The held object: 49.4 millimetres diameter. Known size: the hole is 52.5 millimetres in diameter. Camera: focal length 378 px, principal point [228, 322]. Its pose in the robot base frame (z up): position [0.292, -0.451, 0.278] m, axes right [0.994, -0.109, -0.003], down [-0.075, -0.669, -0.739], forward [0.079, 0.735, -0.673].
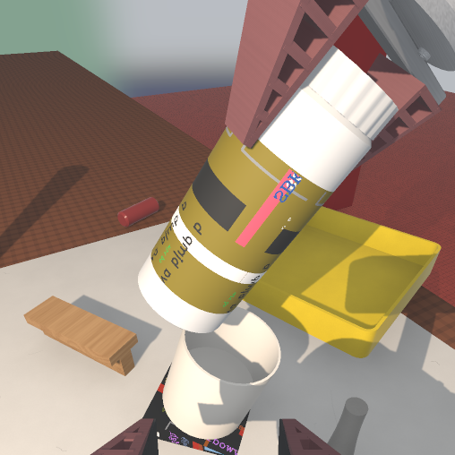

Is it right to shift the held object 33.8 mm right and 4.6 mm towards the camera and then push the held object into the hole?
No. Tilt the held object's back end 15 degrees left and 11 degrees towards the camera, pivoting on its leading end. Then make that move, and slide it straight in.
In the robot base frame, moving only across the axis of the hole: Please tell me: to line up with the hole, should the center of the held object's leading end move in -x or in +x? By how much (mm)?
+x, 29.1 mm
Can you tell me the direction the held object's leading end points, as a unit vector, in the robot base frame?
[-0.56, 0.01, -0.83]
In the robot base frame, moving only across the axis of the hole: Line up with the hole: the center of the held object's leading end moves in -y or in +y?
-y
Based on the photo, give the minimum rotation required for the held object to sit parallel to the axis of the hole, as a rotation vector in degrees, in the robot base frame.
[5, -18, -4]
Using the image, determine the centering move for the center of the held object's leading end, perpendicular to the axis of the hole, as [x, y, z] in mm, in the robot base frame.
[29.1, -14.5, -10.3]
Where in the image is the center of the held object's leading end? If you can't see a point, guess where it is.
[180, 298]
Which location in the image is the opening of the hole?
[232, 341]
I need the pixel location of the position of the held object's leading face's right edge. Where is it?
[216, 322]
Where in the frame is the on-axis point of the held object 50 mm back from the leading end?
[235, 223]
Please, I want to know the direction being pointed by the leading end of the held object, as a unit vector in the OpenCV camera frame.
[-0.56, 0.65, 0.52]
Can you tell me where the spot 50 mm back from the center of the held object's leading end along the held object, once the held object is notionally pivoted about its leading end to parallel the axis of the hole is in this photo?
[204, 217]
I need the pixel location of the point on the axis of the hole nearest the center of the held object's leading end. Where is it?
[239, 327]
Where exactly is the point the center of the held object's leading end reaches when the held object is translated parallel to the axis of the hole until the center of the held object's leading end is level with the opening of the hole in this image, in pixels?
[176, 313]
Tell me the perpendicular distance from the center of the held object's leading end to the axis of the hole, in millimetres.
34.1 mm
